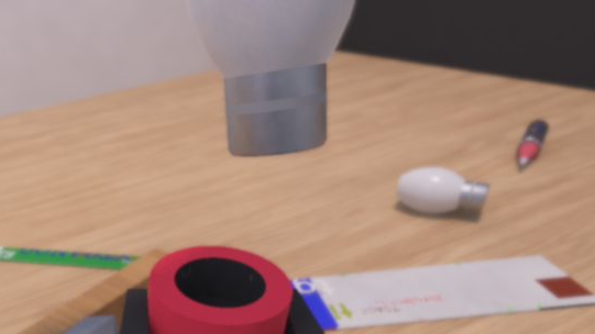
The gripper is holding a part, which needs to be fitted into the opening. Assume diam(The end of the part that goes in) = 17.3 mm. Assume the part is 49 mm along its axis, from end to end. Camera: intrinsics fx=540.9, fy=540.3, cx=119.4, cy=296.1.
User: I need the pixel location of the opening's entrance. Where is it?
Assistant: (219, 281)
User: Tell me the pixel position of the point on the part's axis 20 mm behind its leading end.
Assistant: (272, 27)
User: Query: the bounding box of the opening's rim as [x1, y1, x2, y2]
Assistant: [174, 257, 266, 308]
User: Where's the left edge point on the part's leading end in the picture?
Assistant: (230, 153)
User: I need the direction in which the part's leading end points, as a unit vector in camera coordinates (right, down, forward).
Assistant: [0.14, 0.92, 0.36]
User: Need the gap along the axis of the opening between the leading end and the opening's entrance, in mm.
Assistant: 29.8 mm
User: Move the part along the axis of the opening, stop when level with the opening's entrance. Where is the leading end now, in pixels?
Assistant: (252, 283)
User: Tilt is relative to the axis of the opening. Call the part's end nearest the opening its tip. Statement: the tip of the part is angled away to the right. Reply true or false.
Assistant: true
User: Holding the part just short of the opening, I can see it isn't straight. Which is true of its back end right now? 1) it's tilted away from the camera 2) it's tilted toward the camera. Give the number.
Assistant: 1
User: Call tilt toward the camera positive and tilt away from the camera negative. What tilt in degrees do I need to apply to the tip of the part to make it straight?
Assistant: -12°
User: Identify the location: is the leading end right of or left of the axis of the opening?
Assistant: Right
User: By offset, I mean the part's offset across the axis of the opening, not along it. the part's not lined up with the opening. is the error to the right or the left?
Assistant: to the right
